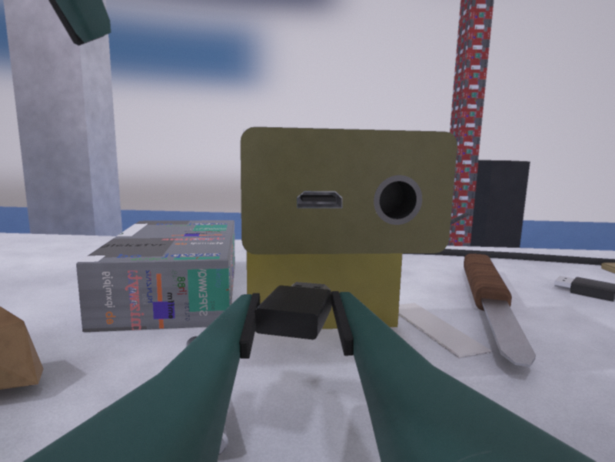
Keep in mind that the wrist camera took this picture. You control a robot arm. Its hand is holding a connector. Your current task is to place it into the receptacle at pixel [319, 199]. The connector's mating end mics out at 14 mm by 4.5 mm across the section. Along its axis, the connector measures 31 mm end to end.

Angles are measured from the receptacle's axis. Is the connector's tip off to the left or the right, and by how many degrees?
The right, 19°
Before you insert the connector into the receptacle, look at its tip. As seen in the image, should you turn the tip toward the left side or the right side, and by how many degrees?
The left side, 19 degrees
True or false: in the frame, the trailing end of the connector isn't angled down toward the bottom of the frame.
True
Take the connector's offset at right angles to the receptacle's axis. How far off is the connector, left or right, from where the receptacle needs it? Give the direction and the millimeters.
3.3 mm left
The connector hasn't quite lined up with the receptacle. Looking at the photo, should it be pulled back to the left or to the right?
It should be pulled back to the right.
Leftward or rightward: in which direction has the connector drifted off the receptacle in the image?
Leftward
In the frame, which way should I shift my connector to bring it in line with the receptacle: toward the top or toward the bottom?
top
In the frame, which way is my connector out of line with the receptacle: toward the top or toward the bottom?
bottom
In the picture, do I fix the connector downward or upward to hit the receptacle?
Fix it upward in the picture.
